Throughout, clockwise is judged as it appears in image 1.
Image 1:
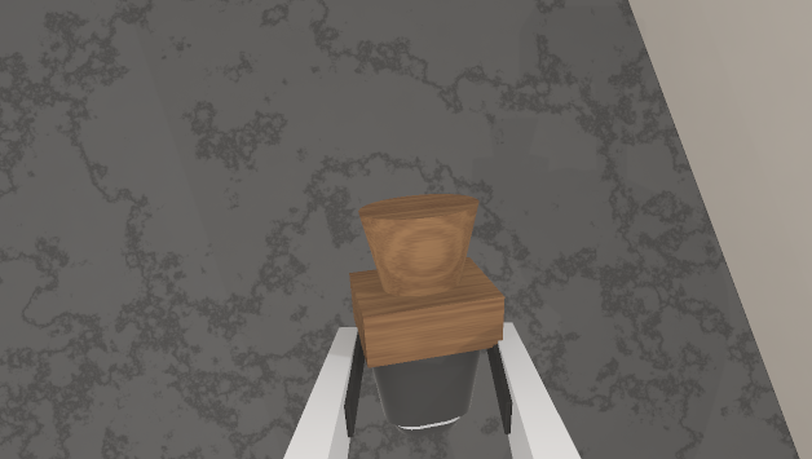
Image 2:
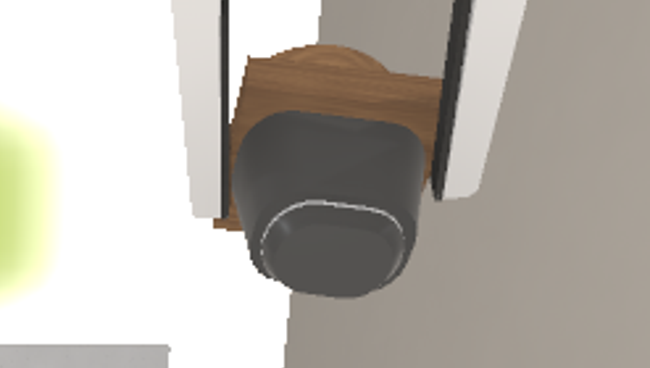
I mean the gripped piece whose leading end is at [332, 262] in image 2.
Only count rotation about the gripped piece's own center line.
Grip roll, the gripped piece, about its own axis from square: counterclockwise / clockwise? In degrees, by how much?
14° counterclockwise
